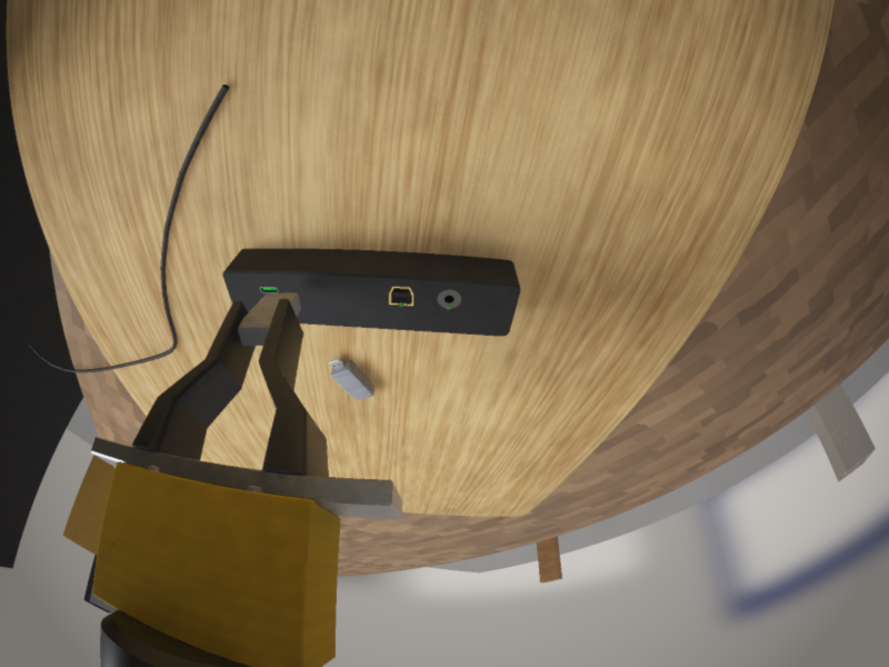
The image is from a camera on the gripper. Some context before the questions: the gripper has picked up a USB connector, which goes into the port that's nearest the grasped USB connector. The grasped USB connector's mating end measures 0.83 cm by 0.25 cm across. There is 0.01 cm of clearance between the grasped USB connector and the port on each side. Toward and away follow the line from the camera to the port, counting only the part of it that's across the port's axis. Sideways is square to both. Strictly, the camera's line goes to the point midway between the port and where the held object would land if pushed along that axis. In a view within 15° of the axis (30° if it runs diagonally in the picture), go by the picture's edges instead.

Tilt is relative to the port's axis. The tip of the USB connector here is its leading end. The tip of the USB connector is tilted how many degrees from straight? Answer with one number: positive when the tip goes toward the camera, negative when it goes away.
-11°
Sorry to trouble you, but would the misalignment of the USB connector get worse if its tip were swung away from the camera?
Yes
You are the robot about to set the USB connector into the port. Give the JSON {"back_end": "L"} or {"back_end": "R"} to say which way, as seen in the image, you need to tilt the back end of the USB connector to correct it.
{"back_end": "R"}
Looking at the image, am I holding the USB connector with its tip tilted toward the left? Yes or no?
No
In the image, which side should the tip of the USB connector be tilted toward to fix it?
Left
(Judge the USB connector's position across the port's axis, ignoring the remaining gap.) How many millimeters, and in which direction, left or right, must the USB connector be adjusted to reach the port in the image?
9 mm, left
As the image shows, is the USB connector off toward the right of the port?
Yes
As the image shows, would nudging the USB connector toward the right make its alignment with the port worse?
Yes
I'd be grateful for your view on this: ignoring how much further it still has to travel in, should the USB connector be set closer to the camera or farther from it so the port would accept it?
farther
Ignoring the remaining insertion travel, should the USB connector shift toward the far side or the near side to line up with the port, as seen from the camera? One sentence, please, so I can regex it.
It should shift toward the far side.
